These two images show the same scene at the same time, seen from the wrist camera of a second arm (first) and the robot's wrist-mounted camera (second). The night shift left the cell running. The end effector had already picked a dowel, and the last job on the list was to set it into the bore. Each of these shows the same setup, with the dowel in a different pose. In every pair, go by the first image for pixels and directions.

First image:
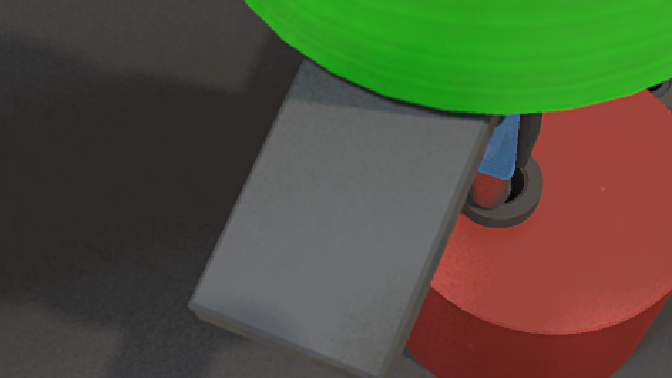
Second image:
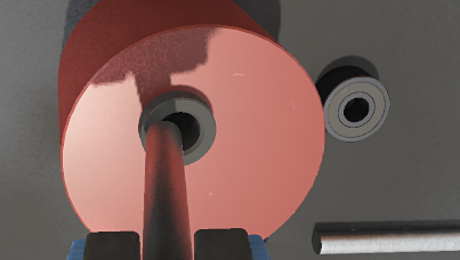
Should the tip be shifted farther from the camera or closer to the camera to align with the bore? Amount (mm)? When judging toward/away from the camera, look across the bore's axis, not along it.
Farther, 4 mm

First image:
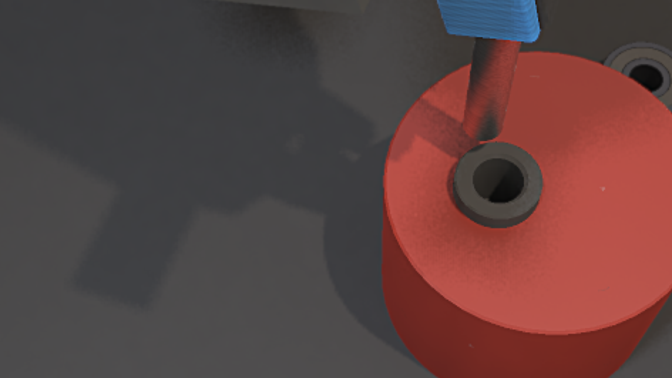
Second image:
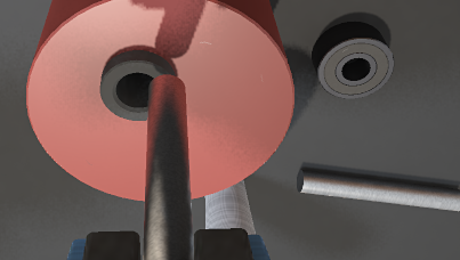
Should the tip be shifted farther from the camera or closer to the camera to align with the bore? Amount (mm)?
Closer, 8 mm

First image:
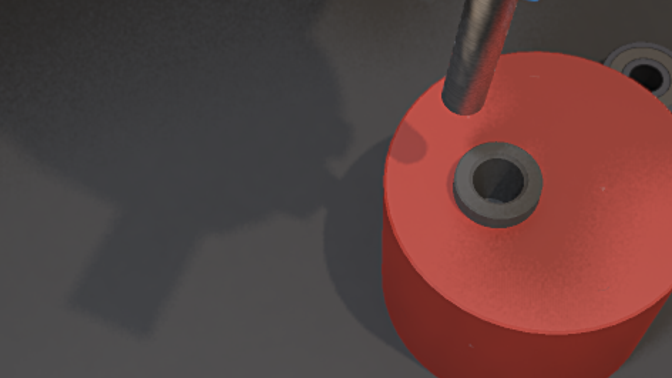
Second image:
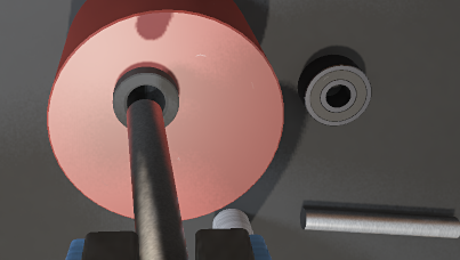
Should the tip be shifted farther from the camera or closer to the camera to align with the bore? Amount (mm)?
Closer, 1 mm

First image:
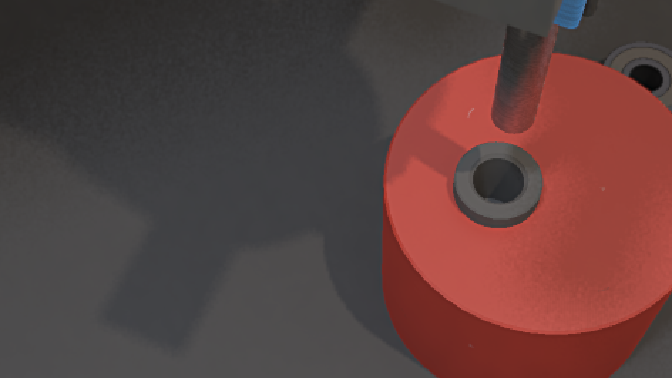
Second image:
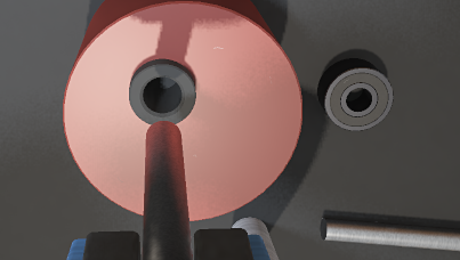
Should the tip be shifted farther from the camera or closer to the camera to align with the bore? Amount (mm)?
0 mm
